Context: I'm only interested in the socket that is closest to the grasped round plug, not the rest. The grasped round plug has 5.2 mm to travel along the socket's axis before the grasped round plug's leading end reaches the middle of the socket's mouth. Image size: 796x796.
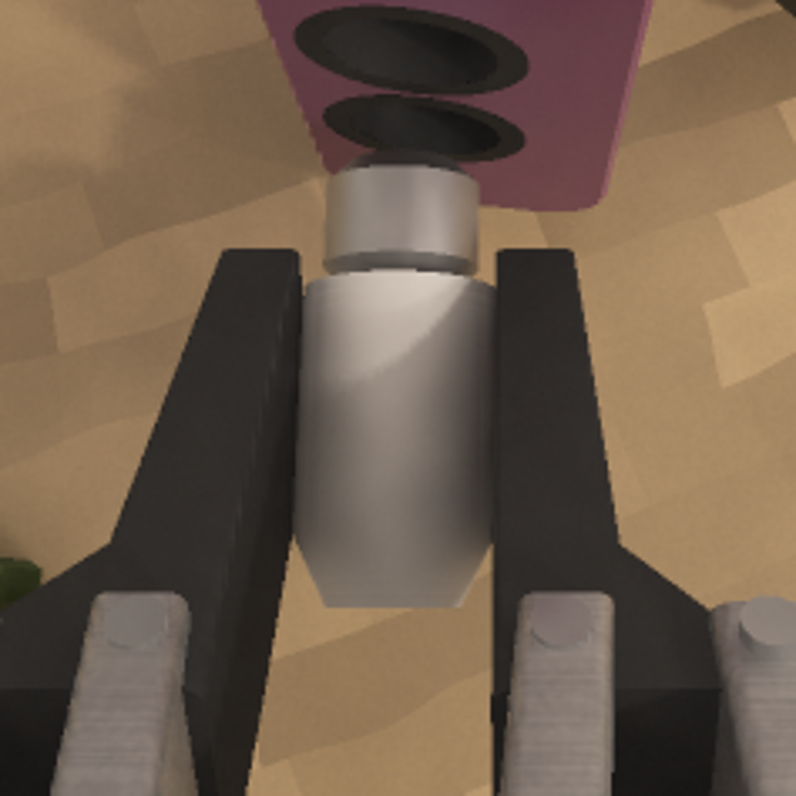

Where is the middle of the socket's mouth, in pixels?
(424, 130)
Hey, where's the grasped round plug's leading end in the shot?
(403, 165)
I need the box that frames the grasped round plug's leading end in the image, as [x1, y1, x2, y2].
[350, 149, 456, 179]
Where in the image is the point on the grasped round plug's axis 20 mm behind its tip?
(399, 347)
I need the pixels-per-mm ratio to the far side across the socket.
2.7
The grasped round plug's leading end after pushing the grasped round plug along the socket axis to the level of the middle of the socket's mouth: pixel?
(410, 120)
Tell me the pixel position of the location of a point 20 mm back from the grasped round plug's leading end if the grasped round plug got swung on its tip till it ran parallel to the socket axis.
(377, 346)
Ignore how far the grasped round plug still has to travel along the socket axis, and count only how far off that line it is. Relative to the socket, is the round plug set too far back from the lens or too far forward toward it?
Too far forward toward the lens, 2.8 mm.
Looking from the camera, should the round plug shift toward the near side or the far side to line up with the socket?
Far side
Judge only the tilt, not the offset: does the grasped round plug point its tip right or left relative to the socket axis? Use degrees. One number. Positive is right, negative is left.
-6.4
